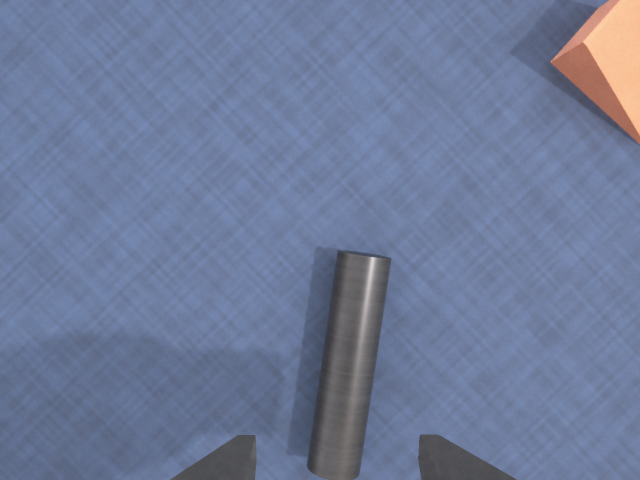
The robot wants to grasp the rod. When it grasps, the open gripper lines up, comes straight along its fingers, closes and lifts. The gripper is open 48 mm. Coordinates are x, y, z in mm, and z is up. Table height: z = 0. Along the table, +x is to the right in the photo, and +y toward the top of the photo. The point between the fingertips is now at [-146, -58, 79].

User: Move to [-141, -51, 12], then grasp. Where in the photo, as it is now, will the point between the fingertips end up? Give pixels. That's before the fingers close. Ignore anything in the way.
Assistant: [343, 365]

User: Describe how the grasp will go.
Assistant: It's held firmly, and lifts cleanly.

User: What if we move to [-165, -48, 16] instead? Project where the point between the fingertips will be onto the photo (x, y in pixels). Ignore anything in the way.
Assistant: [283, 360]

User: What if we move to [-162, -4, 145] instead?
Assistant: [263, 300]

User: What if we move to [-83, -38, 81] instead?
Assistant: [553, 383]
